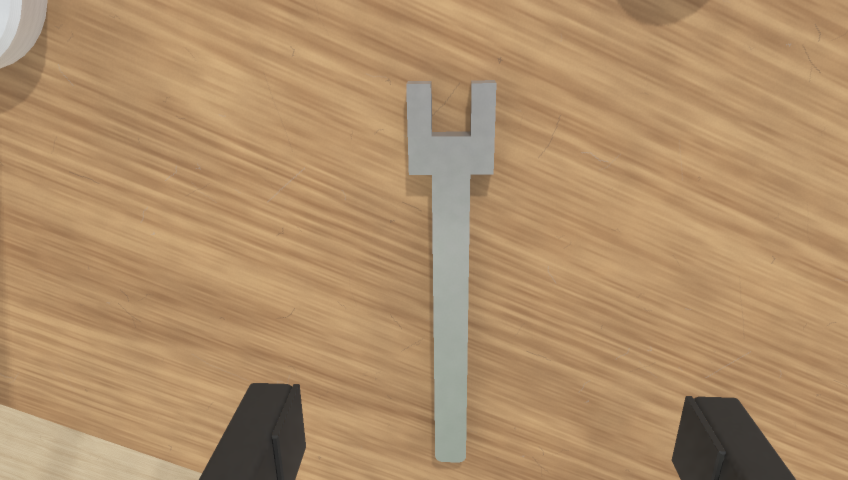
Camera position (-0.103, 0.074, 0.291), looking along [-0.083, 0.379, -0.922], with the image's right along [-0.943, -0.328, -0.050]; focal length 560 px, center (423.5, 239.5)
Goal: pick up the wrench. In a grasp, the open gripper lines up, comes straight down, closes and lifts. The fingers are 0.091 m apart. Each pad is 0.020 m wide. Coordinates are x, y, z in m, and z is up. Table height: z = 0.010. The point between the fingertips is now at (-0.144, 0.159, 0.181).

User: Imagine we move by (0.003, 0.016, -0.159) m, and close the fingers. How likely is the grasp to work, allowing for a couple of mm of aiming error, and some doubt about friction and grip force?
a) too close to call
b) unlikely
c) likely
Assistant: a

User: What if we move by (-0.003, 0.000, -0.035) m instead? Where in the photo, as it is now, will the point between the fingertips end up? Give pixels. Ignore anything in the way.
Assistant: (491, 346)

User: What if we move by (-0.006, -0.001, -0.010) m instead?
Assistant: (507, 400)
